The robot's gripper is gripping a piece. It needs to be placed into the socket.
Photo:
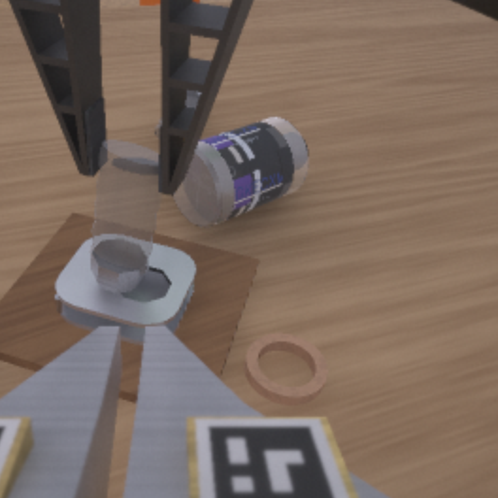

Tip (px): [116, 279]
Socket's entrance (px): [143, 283]
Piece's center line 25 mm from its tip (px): [122, 236]
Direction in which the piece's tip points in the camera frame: [-0.17, 0.73, 0.67]
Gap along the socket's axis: 2.2 mm
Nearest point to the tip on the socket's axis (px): [143, 279]
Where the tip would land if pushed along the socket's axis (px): [116, 282]
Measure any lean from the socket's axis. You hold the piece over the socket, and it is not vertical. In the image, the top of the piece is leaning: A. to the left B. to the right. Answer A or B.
B
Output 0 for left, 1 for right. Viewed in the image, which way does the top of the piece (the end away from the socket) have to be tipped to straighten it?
0
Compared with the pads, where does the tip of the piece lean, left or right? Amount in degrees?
Left, 7°
